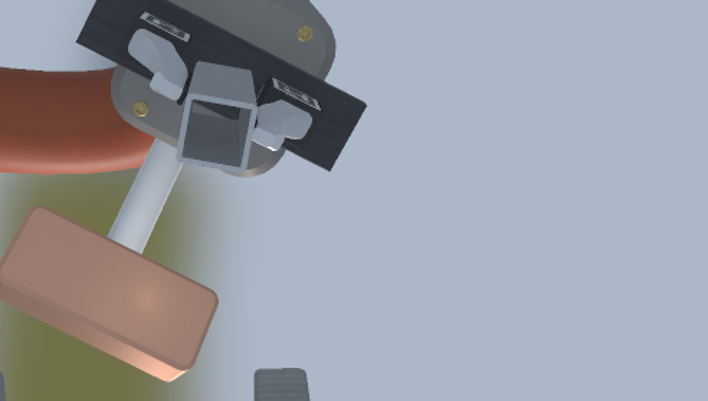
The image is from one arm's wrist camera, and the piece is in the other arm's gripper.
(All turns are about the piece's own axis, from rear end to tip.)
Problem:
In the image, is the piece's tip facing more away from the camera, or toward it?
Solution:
toward
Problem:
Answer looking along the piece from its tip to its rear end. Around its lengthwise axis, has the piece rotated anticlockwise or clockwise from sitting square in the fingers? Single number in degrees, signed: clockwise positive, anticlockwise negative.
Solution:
-17
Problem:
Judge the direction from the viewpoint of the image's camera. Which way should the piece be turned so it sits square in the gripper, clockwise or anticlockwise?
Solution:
clockwise
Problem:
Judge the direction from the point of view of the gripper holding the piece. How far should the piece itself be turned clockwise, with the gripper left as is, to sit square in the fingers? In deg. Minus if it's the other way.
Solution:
-17
